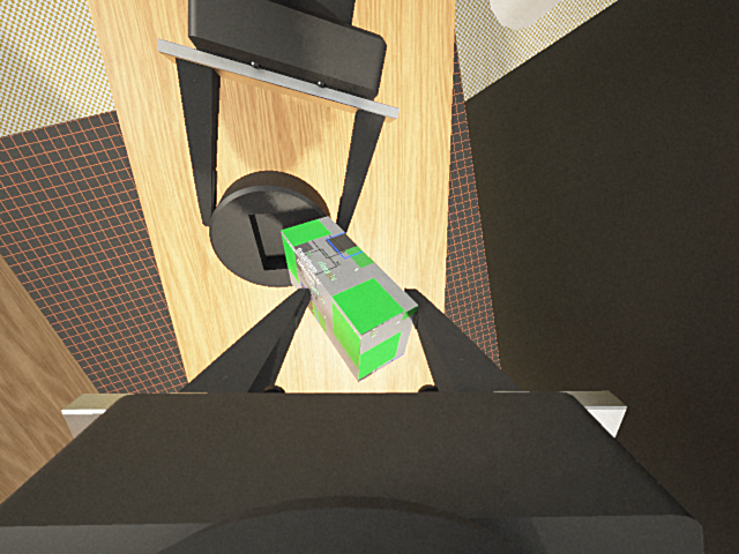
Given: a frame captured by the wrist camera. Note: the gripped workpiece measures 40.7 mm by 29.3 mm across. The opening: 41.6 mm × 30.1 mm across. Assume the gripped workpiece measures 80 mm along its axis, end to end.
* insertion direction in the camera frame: [-0.17, -0.64, 0.75]
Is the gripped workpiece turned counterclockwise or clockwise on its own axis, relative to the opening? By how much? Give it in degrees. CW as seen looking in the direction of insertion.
0 deg
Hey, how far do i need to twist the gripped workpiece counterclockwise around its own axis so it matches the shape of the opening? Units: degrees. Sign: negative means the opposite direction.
0
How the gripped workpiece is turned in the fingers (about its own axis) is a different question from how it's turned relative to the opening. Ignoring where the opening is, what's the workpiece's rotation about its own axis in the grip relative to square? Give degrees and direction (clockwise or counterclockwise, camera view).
2° clockwise
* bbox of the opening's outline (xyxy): [248, 211, 309, 270]
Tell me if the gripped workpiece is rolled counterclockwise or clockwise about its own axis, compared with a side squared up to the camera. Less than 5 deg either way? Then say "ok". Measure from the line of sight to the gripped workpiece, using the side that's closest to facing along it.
clockwise
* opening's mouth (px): (281, 243)
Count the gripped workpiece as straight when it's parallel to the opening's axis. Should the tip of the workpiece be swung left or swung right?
It should be swung right.
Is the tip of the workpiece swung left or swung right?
It's swung left.
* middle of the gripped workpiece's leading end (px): (308, 250)
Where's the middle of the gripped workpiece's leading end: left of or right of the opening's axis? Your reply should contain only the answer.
right
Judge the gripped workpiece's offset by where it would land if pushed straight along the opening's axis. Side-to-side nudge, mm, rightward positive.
-16.9 mm
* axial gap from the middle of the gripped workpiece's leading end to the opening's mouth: 10.5 mm
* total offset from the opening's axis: 17.1 mm
